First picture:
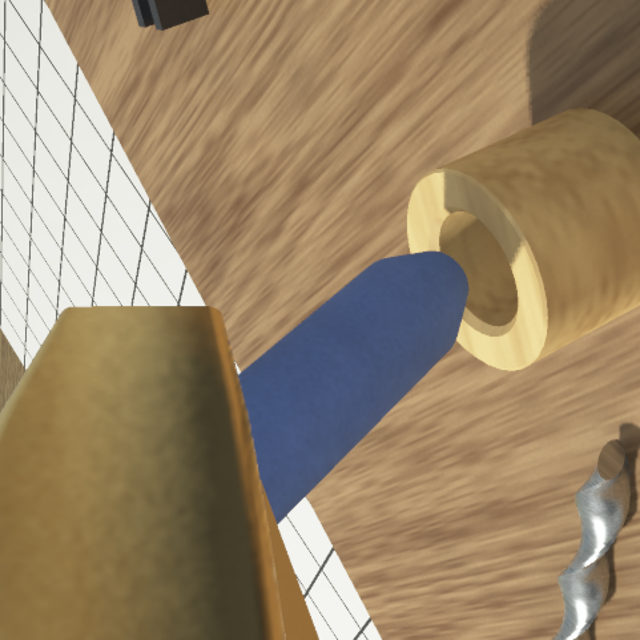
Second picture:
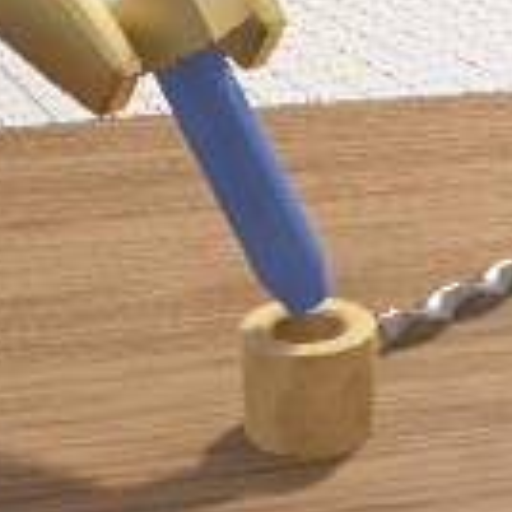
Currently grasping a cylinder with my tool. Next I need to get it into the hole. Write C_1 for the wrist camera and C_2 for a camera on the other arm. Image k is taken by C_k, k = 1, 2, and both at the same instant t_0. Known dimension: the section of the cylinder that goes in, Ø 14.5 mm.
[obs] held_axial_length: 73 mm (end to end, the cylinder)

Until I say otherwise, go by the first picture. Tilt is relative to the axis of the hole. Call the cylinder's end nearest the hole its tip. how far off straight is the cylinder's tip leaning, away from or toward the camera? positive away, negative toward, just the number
+24°
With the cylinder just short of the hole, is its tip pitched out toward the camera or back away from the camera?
Back away from the camera
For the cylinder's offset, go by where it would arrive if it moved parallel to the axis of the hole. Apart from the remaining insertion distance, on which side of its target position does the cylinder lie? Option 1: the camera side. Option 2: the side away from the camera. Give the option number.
2
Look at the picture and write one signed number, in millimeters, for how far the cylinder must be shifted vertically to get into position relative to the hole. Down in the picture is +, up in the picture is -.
+0.8 mm
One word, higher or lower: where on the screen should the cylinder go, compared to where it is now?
lower
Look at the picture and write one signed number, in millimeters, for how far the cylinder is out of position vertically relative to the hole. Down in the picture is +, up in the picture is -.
-0.8 mm
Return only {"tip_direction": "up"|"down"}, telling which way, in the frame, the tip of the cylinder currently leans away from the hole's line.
{"tip_direction": "up"}
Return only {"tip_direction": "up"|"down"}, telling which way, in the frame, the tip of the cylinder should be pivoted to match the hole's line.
{"tip_direction": "down"}
